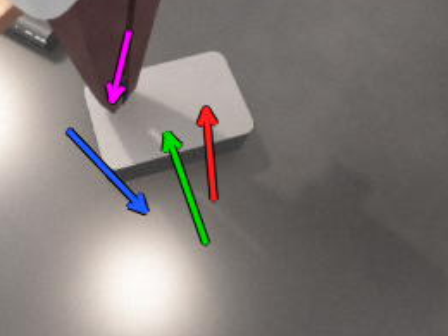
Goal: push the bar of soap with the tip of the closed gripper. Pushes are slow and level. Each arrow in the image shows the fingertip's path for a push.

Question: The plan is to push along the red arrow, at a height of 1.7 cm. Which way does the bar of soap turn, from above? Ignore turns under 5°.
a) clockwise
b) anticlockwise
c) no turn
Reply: b
